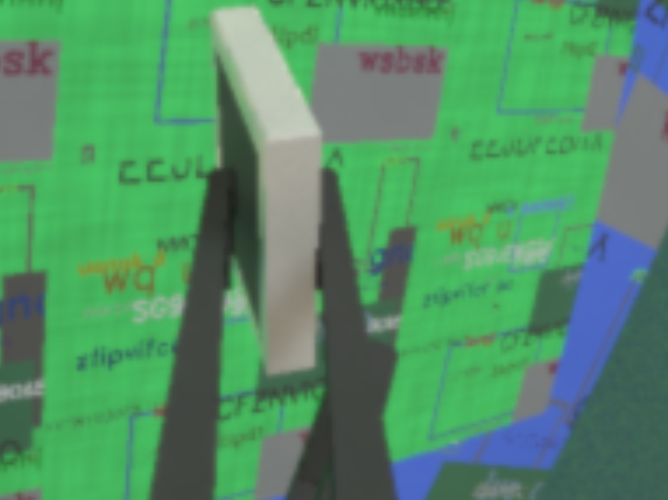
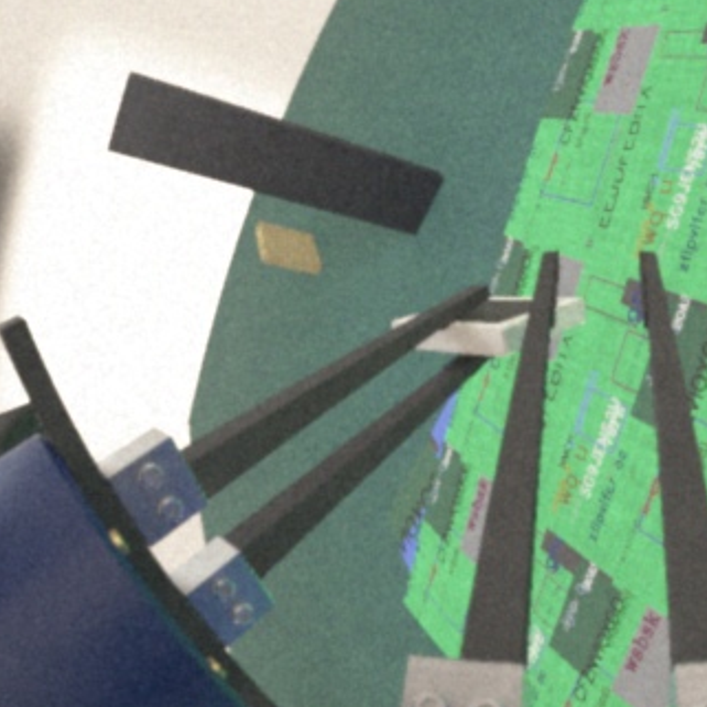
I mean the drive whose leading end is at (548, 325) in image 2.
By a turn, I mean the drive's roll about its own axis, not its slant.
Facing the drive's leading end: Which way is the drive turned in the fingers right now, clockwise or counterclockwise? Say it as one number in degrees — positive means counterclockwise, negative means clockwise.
-13
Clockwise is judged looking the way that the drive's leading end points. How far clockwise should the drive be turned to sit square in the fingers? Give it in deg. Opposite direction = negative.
13
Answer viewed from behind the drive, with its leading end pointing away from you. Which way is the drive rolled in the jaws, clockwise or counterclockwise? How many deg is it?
Counterclockwise, 13°
